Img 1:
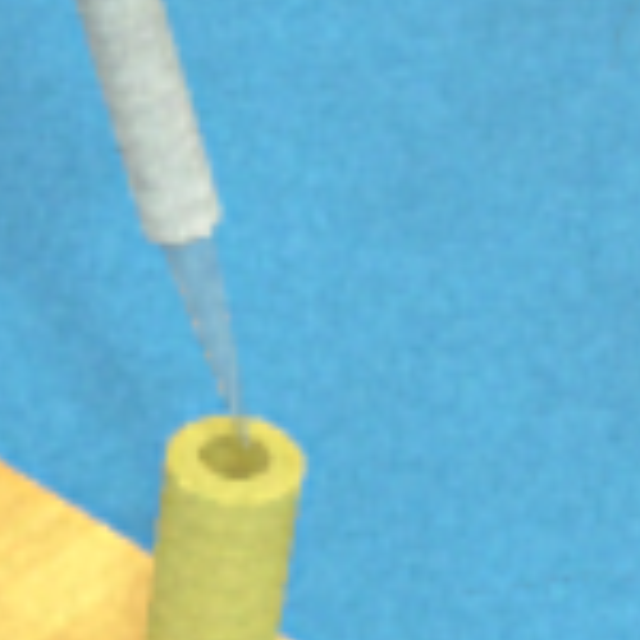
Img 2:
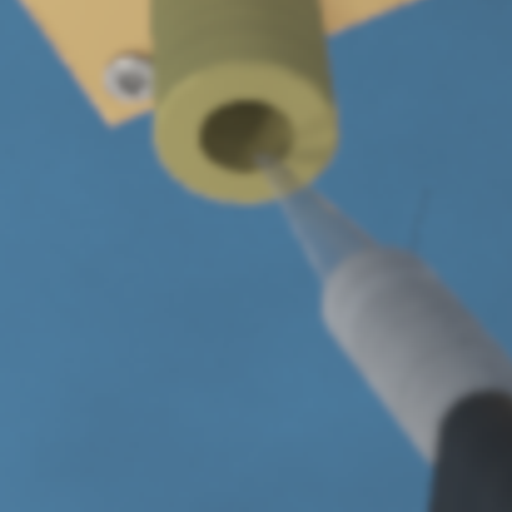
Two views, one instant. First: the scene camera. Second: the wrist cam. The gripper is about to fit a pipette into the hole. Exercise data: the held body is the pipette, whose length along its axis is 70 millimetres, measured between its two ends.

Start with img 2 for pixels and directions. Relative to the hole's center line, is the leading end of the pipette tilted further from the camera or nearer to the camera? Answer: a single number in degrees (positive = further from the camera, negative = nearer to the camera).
15
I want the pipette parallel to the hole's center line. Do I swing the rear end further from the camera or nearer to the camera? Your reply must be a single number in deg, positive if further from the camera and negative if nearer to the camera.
15
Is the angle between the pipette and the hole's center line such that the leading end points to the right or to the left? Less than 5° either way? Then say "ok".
left
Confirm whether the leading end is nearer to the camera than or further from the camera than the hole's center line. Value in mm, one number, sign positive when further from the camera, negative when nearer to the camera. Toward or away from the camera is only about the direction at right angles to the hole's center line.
2
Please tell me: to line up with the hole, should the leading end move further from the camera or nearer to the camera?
nearer
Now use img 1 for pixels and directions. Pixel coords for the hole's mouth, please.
[235, 456]
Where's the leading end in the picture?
[246, 442]
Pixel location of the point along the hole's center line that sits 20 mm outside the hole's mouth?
[255, 302]
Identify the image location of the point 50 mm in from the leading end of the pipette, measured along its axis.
[125, 23]
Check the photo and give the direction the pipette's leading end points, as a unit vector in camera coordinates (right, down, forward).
[0.32, 0.77, 0.55]
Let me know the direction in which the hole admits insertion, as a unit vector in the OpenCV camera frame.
[0.00, 0.72, 0.69]
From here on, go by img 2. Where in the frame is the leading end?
[263, 156]
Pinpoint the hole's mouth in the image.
[246, 136]
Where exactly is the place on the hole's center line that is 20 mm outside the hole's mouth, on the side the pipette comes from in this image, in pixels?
[261, 301]
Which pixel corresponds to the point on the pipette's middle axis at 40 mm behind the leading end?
[448, 382]
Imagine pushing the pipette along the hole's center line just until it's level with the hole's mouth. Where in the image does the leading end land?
[262, 154]
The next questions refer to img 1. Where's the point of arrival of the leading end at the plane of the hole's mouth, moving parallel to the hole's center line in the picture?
[246, 445]
